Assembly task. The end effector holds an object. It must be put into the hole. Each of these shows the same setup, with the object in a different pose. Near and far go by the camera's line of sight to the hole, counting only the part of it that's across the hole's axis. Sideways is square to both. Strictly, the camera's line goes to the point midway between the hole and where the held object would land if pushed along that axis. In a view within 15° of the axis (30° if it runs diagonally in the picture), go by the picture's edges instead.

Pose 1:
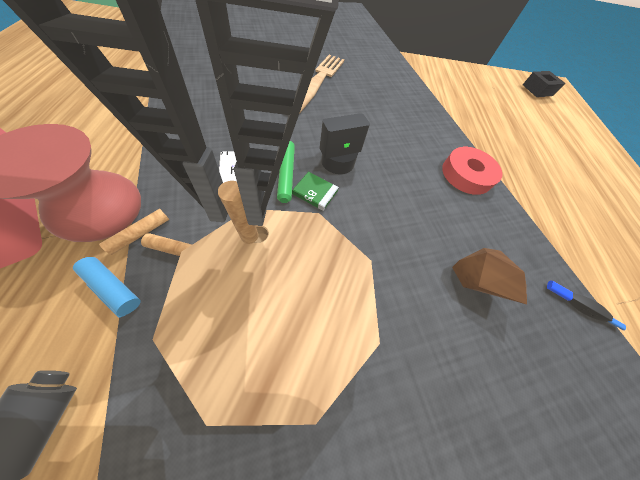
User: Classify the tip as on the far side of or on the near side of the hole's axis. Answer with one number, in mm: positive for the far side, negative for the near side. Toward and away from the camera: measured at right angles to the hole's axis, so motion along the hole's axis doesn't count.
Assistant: -0.9

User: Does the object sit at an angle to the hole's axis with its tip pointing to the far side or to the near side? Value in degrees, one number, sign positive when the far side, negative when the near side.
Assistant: 3

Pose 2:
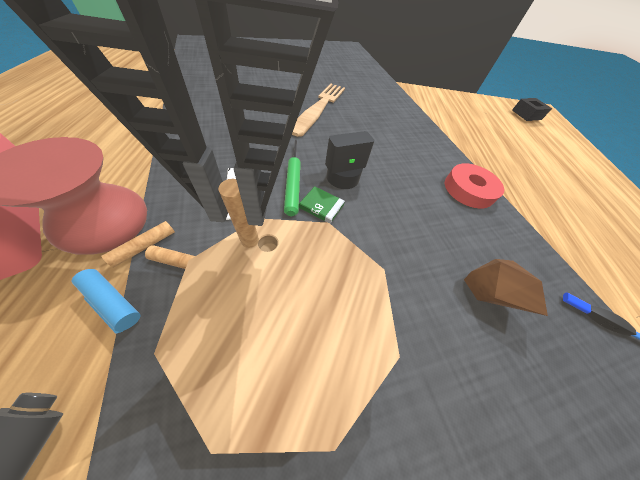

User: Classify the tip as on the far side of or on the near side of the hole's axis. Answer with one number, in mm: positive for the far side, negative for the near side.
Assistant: 2.9

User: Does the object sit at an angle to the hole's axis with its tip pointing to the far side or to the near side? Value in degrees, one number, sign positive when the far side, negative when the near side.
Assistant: 3

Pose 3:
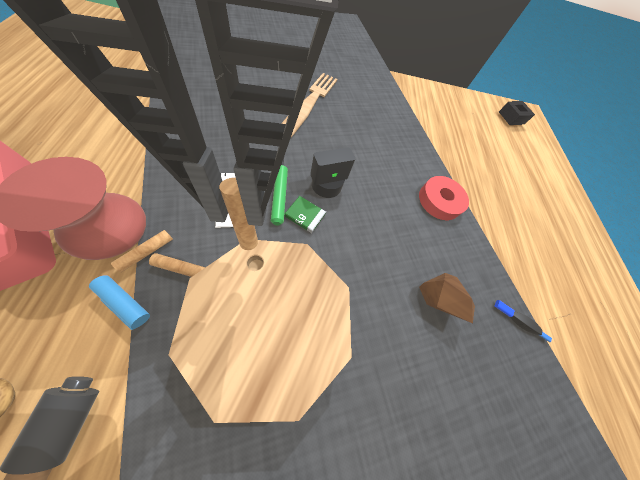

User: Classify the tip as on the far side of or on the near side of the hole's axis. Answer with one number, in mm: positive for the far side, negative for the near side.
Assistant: 0.3

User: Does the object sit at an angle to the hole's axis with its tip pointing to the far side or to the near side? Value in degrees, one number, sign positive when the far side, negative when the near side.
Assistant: -10

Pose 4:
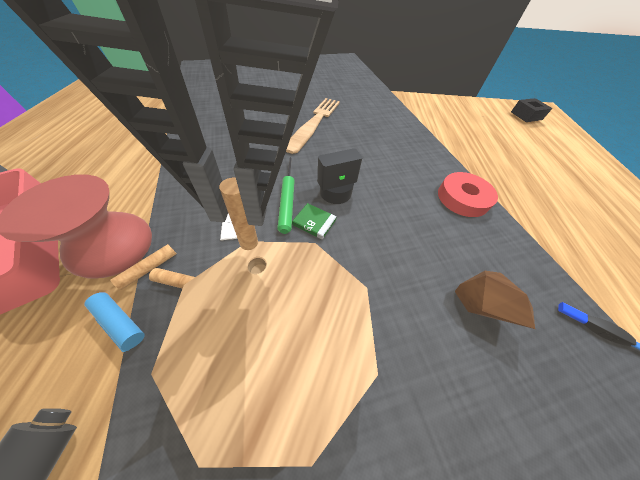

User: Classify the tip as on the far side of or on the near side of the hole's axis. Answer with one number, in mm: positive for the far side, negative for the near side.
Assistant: 4.2

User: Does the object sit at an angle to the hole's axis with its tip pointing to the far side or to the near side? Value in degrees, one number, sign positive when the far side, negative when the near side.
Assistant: 2

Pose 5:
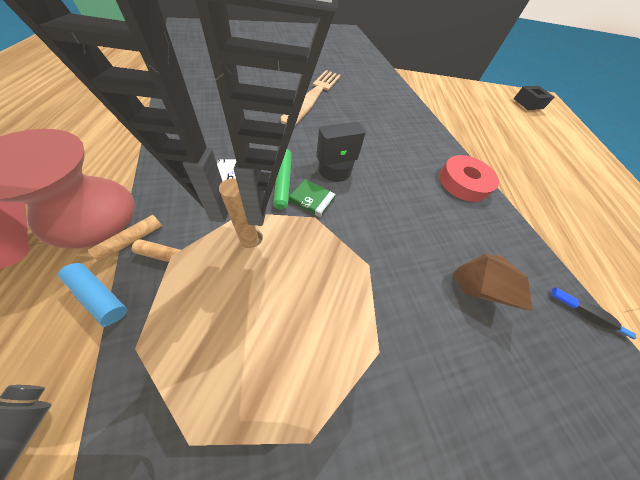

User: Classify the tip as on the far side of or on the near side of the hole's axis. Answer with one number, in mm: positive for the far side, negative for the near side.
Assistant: -1.0

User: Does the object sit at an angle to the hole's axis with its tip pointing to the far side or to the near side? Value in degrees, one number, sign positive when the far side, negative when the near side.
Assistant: 0

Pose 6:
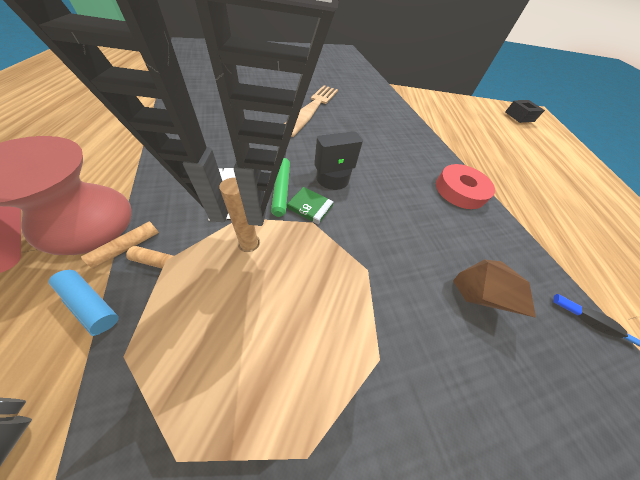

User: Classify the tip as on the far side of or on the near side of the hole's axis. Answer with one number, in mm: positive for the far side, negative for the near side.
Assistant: 0.0

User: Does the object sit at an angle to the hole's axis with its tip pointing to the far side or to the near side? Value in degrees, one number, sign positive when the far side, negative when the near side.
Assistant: 0

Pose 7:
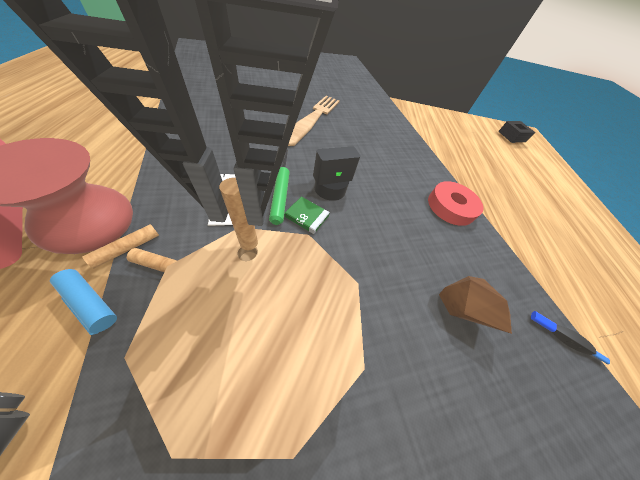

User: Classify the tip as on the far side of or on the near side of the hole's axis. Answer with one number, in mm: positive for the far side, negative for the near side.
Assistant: 0.1

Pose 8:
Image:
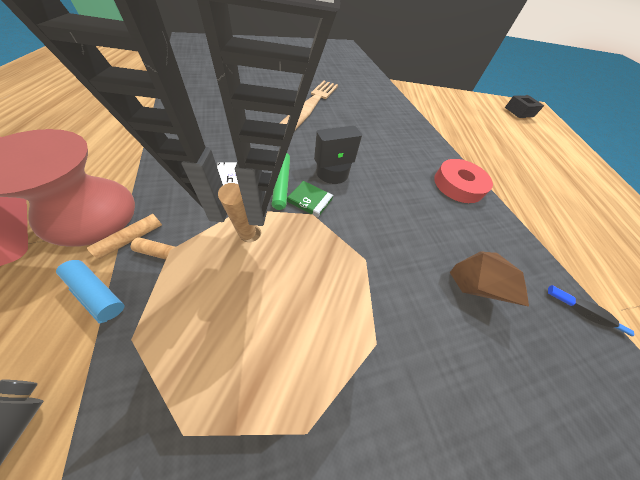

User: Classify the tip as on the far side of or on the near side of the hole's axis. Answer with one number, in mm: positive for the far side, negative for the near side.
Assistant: 0.6

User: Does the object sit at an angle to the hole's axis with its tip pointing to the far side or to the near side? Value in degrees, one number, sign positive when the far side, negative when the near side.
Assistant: 14
